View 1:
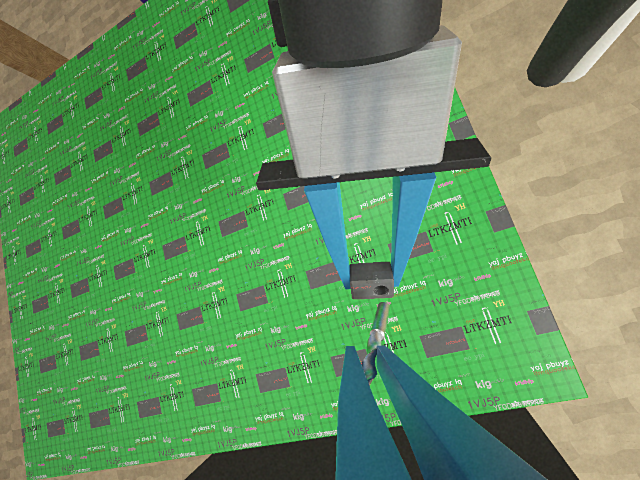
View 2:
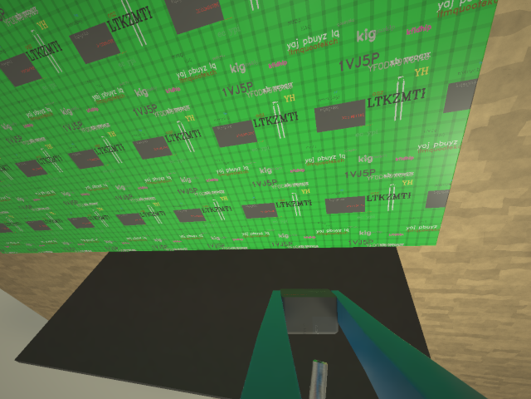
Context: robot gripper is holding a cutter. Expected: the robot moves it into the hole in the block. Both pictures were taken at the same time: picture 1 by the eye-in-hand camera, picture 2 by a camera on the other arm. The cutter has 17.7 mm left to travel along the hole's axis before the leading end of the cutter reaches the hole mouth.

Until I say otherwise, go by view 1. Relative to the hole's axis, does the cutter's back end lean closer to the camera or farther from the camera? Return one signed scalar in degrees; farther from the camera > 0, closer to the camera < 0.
-23
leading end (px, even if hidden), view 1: [383, 306]
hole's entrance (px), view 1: [380, 291]
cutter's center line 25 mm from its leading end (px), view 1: [379, 326]
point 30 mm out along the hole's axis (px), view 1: [385, 323]
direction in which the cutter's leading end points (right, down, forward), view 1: [0.32, -0.29, 0.90]
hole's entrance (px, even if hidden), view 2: [317, 328]
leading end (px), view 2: [320, 361]
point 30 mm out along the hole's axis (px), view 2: [319, 380]
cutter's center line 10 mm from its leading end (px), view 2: [318, 381]
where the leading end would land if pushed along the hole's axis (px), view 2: [319, 330]
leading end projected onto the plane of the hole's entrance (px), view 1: [381, 288]
